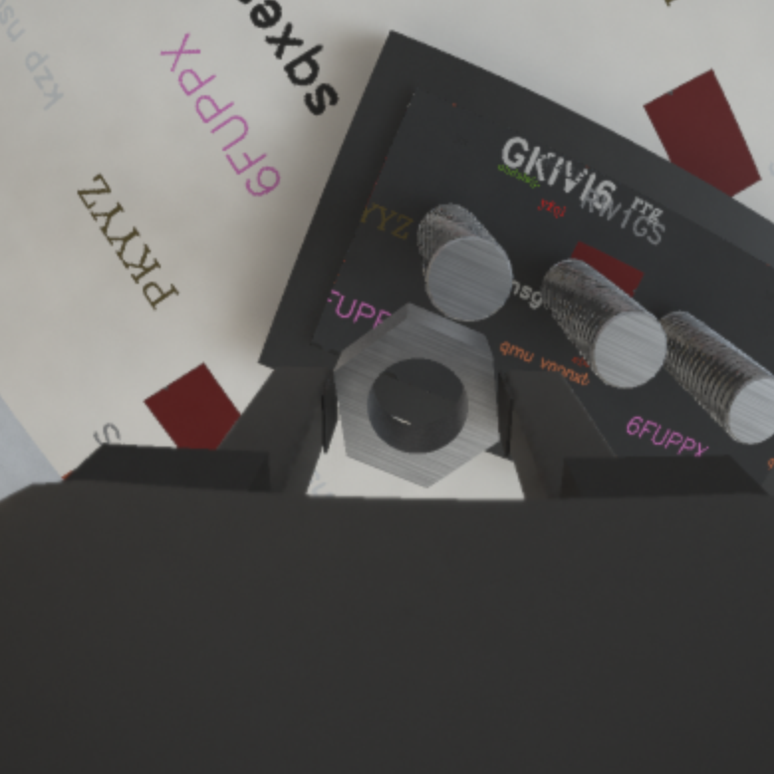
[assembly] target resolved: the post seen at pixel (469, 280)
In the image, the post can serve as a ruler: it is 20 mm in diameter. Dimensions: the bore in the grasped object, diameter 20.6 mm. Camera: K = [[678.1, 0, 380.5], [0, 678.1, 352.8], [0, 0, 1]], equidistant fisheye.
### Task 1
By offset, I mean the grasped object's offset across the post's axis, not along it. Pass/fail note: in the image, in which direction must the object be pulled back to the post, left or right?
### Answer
Right

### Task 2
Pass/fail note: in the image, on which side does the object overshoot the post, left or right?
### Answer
Left

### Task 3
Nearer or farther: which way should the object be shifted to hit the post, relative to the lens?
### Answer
Nearer

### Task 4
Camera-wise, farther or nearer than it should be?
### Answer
Farther

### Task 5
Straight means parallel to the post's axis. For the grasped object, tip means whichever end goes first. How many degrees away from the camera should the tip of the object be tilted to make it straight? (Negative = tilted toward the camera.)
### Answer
-4°

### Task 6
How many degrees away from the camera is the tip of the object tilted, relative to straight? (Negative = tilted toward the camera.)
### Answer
4°

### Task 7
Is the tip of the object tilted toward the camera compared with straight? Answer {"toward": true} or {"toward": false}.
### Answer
{"toward": false}
